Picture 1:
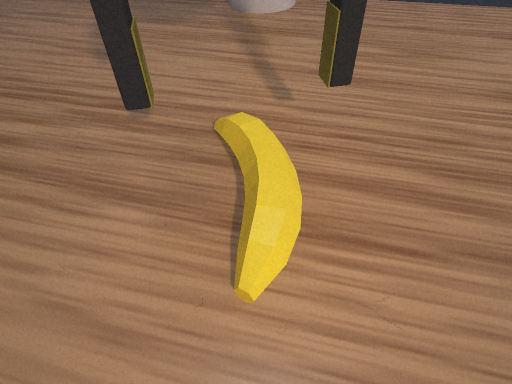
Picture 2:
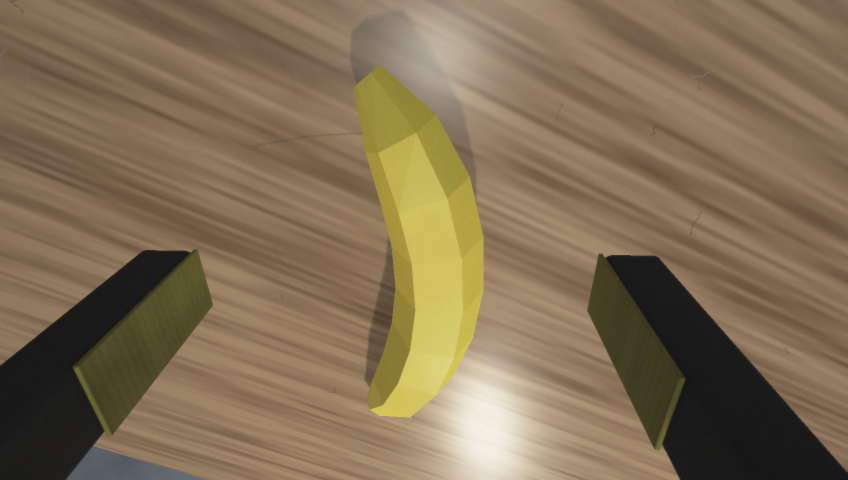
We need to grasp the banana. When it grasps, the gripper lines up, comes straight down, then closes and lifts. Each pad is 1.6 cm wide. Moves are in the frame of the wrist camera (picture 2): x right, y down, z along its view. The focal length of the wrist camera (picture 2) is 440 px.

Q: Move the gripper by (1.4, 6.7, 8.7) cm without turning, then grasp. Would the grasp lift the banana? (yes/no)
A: no

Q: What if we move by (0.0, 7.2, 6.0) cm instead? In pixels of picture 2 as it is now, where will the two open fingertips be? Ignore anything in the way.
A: (285, 454) and (529, 461)
